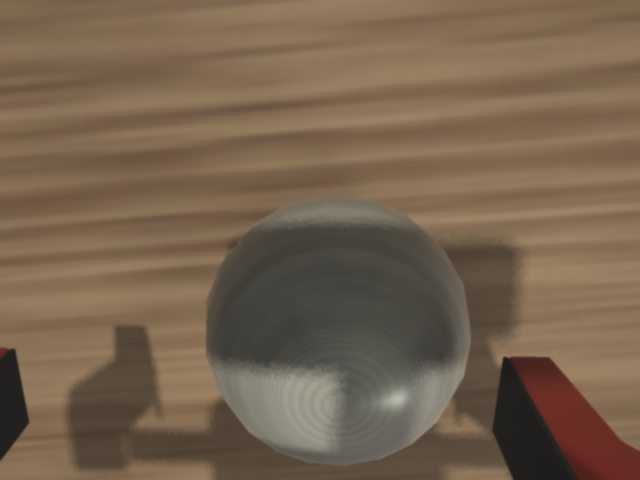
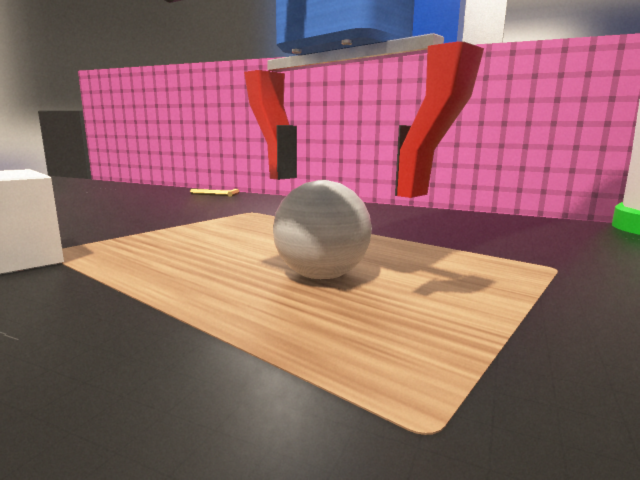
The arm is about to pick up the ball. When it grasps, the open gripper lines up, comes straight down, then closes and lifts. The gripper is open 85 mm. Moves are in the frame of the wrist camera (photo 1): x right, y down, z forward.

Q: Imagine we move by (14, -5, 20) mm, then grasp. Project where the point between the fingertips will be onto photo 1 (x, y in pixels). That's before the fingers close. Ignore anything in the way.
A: (337, 342)

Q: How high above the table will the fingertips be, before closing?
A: 36 mm

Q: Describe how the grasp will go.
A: It's held firmly, and lifts cleanly.

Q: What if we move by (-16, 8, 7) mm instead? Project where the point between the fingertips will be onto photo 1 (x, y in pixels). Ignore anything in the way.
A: (180, 419)

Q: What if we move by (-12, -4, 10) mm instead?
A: (207, 357)
